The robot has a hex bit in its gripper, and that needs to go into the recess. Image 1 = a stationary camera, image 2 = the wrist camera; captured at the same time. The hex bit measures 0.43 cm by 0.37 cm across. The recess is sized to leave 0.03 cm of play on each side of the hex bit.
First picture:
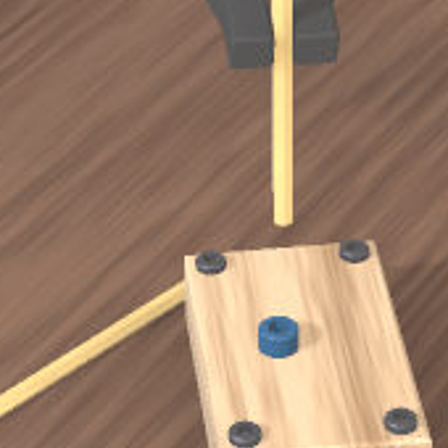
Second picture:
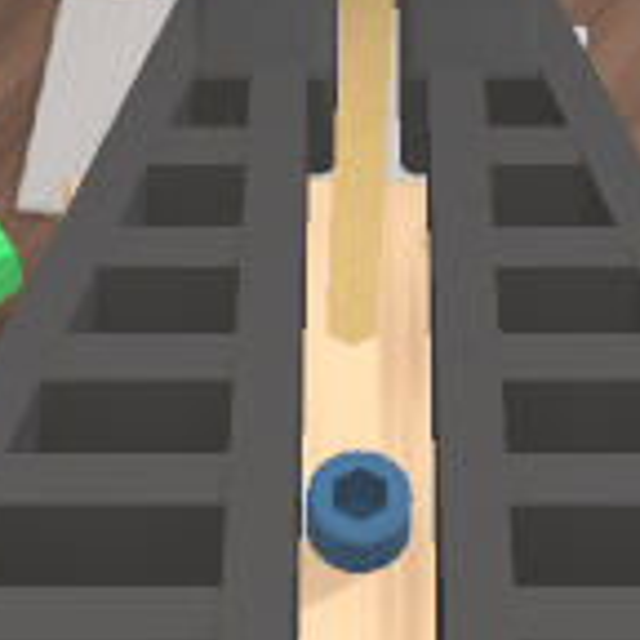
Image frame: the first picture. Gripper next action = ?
Move the hex bit 0.9 mm left and 0.9 mm closer to the camera. Then push it straight in.
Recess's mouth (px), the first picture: (278, 326)
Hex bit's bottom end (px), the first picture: (283, 220)
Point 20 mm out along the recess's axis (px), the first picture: (278, 250)
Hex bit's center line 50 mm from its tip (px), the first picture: (282, 14)
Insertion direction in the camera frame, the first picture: [0.04, 0.80, 0.60]
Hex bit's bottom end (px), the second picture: (351, 324)
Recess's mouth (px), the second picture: (359, 494)
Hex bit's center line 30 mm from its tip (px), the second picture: (361, 77)
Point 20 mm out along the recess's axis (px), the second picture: (364, 364)
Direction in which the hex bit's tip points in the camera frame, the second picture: [-0.03, 0.69, 0.73]
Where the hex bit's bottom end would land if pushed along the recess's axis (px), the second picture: (346, 502)
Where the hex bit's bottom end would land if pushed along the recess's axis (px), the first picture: (283, 324)
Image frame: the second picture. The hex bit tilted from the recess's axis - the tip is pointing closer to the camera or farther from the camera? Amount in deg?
Closer, 1 degree
